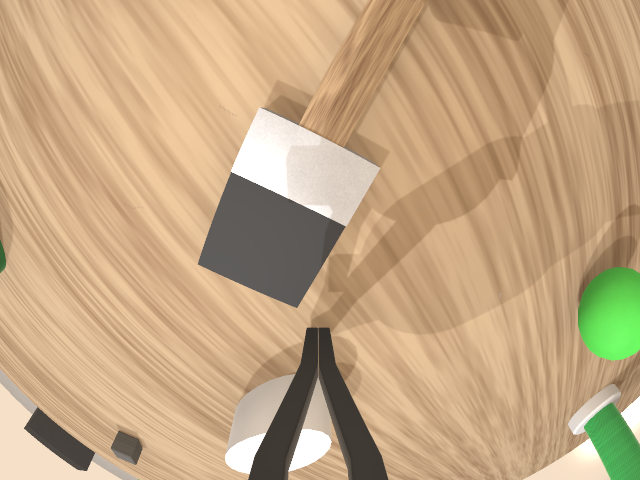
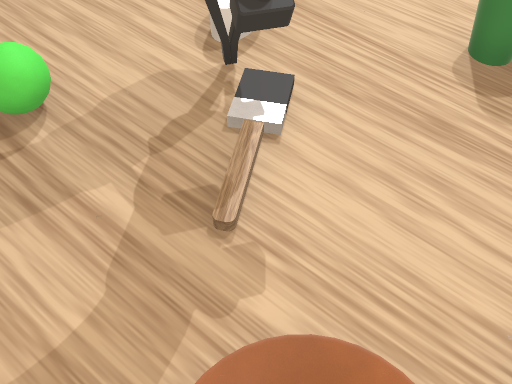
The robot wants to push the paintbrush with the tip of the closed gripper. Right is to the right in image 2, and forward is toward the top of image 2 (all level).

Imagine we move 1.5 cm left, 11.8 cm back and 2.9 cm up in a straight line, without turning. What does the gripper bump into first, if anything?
Nothing
